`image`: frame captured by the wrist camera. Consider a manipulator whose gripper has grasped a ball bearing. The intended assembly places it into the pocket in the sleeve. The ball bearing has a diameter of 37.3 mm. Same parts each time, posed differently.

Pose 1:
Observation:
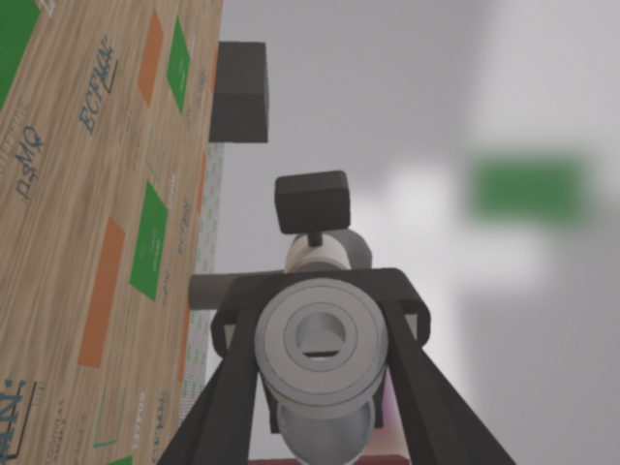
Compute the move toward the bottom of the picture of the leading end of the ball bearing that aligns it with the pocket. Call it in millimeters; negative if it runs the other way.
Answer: 3
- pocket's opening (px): (325, 410)
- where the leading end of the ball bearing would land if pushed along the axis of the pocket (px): (325, 401)

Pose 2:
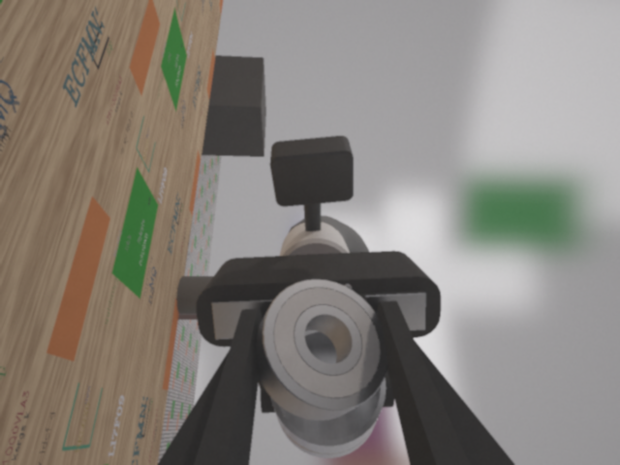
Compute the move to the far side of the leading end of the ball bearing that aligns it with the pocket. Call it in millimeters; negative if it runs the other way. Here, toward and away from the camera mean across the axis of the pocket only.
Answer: 1
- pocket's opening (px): (327, 380)
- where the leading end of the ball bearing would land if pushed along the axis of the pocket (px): (316, 383)

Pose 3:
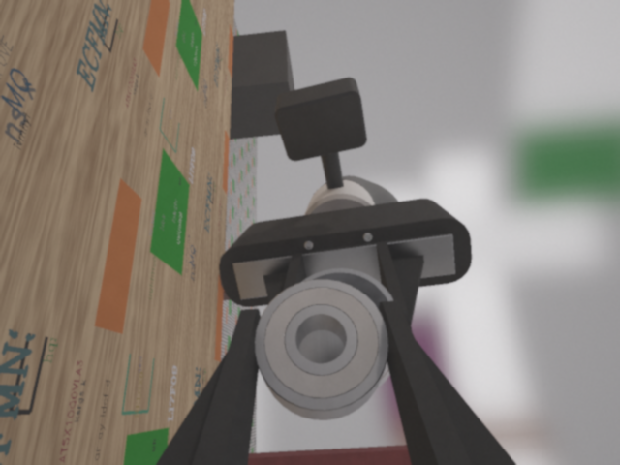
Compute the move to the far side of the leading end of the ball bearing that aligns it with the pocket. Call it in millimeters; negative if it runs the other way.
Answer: 13
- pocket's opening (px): (337, 320)
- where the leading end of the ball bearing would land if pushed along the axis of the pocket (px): (327, 363)

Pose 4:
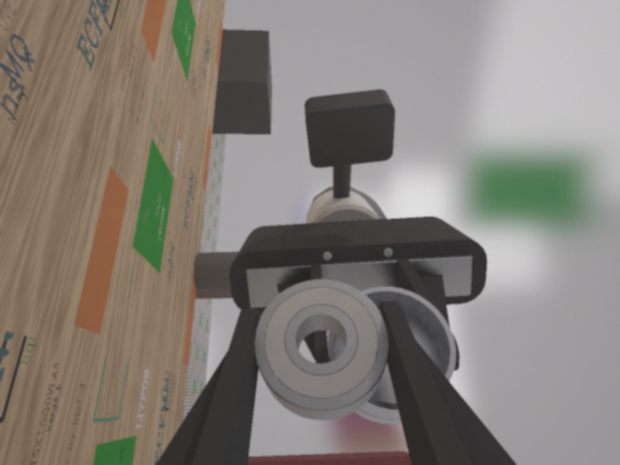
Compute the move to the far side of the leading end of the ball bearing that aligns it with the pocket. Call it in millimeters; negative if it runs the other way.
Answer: 12
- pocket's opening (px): (391, 342)
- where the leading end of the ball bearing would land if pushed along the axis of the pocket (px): (322, 363)

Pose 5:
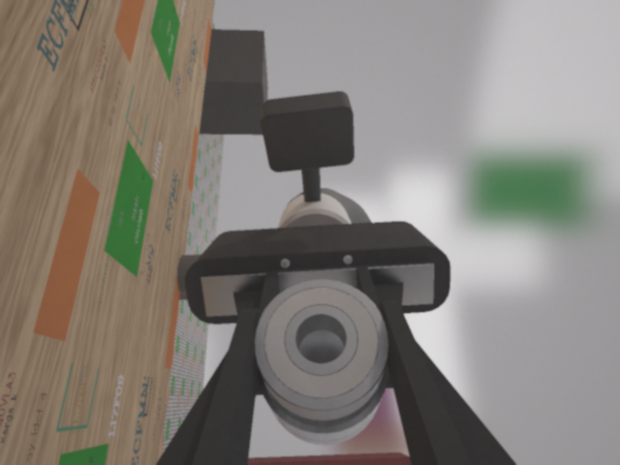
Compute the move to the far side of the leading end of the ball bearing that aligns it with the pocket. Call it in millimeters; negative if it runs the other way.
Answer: 0
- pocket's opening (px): (322, 359)
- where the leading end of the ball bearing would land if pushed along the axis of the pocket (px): (322, 359)
